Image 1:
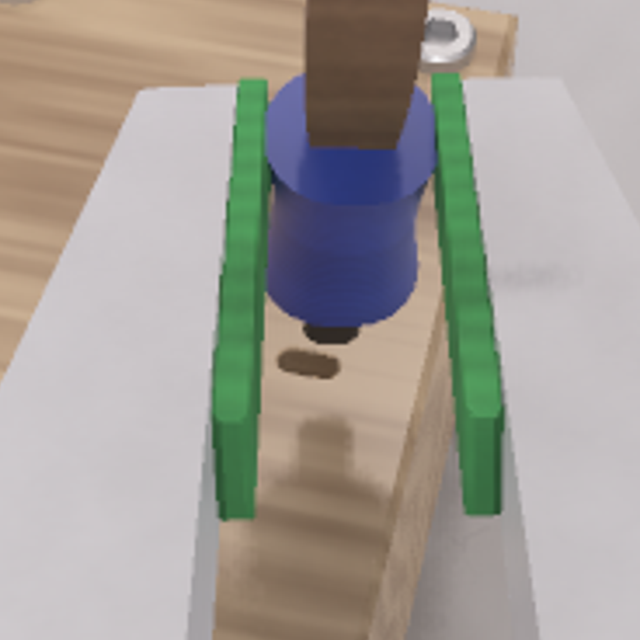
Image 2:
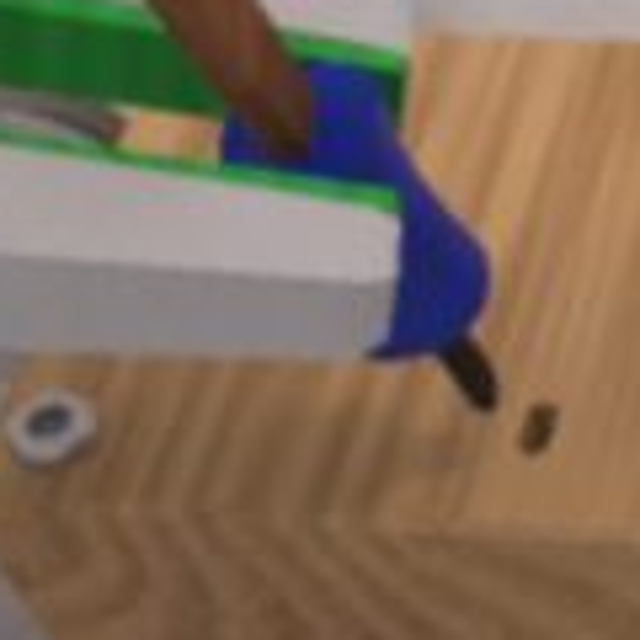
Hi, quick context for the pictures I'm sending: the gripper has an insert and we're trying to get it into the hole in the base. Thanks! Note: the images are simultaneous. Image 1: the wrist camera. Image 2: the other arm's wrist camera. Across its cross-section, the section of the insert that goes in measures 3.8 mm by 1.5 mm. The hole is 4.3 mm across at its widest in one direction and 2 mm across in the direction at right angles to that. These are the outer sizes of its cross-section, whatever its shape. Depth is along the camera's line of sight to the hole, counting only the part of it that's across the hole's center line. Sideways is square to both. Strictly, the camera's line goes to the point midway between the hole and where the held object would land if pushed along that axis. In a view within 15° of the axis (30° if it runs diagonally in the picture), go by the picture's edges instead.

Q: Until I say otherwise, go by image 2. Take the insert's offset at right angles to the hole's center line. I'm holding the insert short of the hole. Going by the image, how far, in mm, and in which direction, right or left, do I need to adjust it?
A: 2 mm, right

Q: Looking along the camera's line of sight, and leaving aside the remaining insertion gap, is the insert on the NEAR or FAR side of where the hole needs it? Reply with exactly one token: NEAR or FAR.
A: NEAR

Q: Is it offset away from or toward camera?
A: Toward

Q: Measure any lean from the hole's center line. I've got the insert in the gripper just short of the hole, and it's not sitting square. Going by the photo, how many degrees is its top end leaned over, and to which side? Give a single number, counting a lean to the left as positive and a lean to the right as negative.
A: 9°

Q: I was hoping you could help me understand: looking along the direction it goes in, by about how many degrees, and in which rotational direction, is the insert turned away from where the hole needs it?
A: 13° counterclockwise

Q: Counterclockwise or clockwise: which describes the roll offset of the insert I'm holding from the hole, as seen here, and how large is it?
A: Counterclockwise, 13°.
